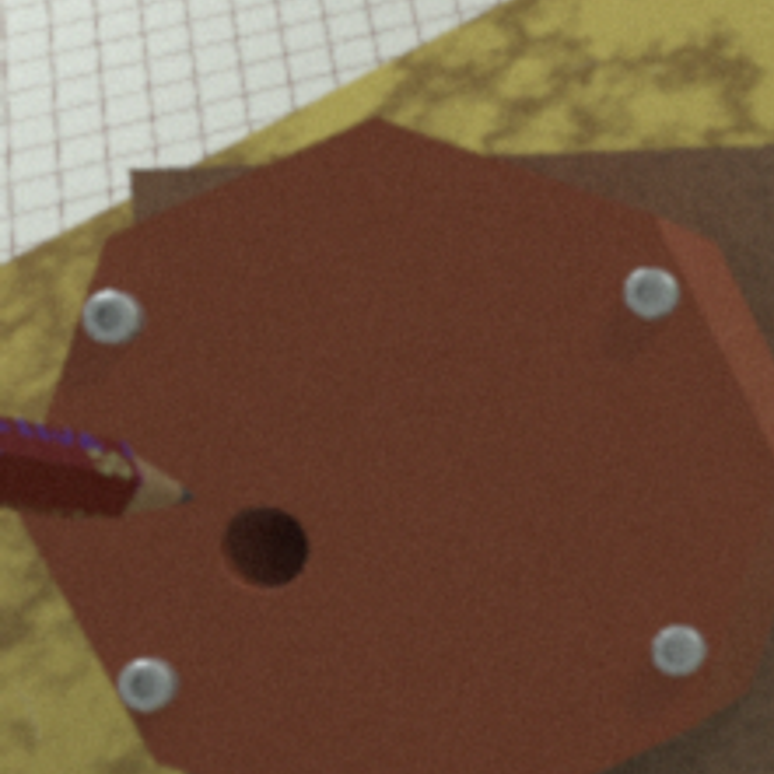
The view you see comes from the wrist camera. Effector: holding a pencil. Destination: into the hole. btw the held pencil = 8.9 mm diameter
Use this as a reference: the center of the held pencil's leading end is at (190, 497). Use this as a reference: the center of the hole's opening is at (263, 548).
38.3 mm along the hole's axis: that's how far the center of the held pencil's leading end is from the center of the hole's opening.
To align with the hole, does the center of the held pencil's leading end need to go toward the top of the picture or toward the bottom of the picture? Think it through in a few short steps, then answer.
Leading end at (190, 497), hole at (263, 548)
Gap along the axis ≈ 38.3 mm
Pushed straight in, it lands at (372, 486)
Its miss has a component of 51.9 px toward the top of the picture
Scale that way ≈ 7.32 px/mm
Offset = 51.9 / 7.32 = 7.1 mm
=> down
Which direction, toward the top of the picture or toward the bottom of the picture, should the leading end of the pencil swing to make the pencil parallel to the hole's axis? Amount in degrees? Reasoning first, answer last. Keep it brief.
Leading end at (190, 497)
20 mm back along its center line: (56, 473)
If it were straight, that would be at (55, 505)
The difference has a component of 32.5 px toward the top of the picture
At about 10.33 px/mm, that's 32.5 / 10.33 = 3.1 mm
Its tail end leans asin(3.1 / 20) = 9° that way, so its leading end points toward the bottom of the picture
=> 9 degrees up
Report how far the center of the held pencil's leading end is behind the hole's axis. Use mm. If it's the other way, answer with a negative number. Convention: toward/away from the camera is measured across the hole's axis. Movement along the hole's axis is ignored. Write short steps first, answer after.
Leading end at (190, 497), hole at (263, 548)
Gap along the axis ≈ 38.3 mm
Pushed straight in, it lands at (372, 486)
Its miss has a component of 116.2 px toward the viewer
Scale that way ≈ 7.64 px/mm
Offset = 116.2 / 7.64 = 15.2 mm
=> -15.2
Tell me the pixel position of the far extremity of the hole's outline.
(219, 552)
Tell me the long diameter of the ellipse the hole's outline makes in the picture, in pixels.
89
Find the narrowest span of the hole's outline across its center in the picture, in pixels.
83
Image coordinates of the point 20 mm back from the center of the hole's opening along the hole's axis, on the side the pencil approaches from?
(165, 560)
